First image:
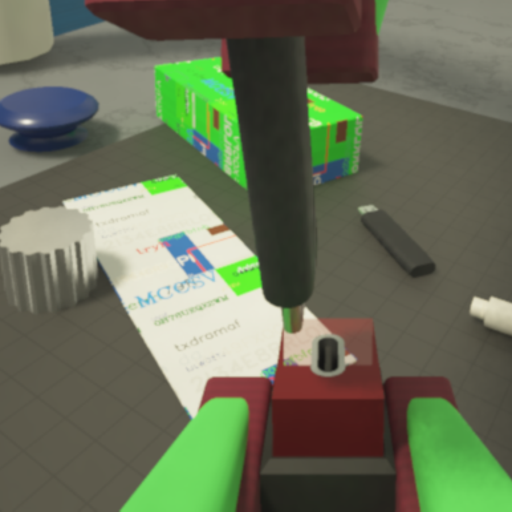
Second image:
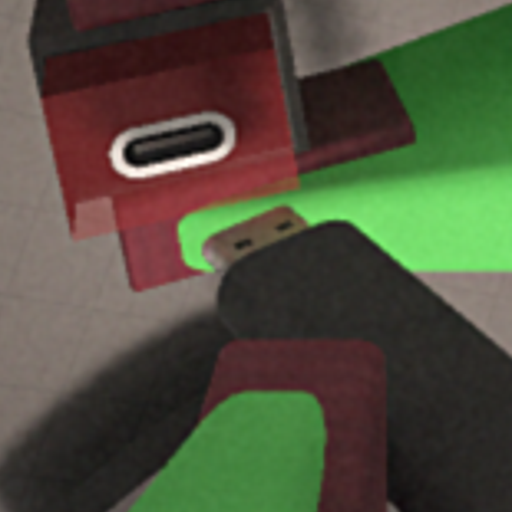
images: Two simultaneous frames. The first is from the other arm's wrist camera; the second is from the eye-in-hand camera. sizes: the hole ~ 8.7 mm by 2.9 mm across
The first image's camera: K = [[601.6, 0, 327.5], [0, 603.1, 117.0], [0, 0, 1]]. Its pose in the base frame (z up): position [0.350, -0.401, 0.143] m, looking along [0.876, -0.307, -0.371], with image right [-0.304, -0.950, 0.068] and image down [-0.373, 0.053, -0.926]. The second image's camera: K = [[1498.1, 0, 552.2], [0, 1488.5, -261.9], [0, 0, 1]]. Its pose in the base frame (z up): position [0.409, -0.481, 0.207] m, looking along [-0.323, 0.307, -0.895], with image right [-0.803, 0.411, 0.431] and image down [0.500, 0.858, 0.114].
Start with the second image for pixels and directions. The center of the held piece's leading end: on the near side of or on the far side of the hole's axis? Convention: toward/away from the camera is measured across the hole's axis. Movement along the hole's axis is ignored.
Far side

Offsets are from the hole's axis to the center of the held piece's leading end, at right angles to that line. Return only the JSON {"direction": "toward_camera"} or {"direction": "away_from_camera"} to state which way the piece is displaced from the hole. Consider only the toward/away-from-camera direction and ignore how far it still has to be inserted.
{"direction": "away_from_camera"}

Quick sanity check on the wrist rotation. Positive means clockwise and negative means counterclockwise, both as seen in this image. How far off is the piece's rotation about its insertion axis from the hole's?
3°

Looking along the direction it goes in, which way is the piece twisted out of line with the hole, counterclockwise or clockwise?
It's twisted 3° clockwise out of line.

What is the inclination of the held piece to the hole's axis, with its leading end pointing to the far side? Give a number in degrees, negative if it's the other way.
1

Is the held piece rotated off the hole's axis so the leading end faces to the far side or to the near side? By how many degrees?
Far side, 1°

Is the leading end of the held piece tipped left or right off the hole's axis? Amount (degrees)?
Left, 23°

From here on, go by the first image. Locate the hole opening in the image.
(328, 354)

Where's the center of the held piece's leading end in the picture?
(295, 307)

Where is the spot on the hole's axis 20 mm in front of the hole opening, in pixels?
(328, 215)

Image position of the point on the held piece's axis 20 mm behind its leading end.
(282, 185)

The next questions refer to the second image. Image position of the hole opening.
(173, 144)

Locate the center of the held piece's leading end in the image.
(247, 231)

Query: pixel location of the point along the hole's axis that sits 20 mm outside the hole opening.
(175, 273)

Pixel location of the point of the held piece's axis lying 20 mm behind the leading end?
(373, 350)

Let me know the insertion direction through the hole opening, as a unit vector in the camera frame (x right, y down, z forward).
[-0.25, -0.22, 0.94]

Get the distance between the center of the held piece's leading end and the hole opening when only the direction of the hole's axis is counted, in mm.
9.5 mm

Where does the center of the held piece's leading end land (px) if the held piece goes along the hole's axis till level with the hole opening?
(241, 173)

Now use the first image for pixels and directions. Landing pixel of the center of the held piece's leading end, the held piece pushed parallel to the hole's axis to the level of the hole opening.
(295, 375)
